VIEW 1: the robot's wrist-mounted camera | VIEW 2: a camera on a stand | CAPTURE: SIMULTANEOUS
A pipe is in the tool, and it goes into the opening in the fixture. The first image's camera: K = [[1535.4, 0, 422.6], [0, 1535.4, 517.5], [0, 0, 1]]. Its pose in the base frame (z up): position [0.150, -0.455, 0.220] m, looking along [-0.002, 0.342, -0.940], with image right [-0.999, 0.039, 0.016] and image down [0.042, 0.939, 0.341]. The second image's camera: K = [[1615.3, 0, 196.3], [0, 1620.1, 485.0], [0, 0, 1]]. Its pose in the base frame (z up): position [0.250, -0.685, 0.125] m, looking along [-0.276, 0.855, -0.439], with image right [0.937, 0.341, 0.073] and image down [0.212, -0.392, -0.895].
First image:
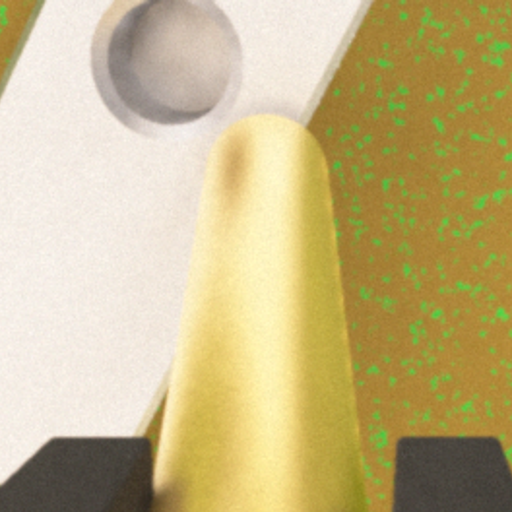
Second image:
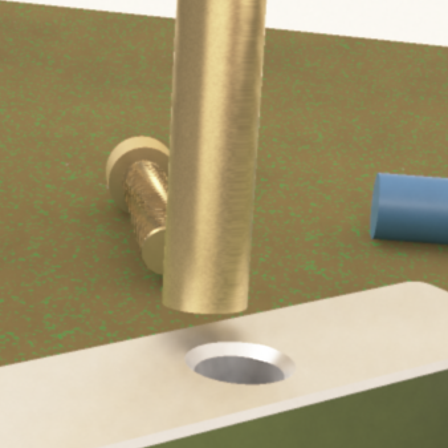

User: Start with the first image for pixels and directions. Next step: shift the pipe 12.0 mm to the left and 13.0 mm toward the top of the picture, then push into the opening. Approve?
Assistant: Not yet. Tilt the pipe's back end 4 deg to the left and 7 deg toward the top of the picture, pivoting on its tip. Then make that move, and slide it straight in.
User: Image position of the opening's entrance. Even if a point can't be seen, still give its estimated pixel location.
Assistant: (167, 63)
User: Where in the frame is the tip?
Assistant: (267, 175)
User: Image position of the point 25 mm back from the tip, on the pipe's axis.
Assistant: (265, 233)
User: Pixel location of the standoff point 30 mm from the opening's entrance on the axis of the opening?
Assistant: (126, 81)
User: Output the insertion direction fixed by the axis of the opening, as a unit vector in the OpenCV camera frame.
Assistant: [-0.02, -0.34, 0.94]
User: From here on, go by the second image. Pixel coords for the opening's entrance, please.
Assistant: (240, 362)
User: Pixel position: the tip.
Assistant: (204, 304)
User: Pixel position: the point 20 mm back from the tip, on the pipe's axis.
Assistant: (211, 189)
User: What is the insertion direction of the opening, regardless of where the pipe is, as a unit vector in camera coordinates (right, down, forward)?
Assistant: [-0.07, 0.90, 0.44]
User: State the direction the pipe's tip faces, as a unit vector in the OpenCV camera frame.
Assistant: [-0.05, 0.95, 0.31]
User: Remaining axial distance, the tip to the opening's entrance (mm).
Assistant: 3.8 mm
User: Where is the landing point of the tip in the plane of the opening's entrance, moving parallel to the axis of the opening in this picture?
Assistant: (203, 325)
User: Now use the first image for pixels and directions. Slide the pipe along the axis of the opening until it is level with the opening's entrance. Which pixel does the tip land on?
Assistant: (269, 171)
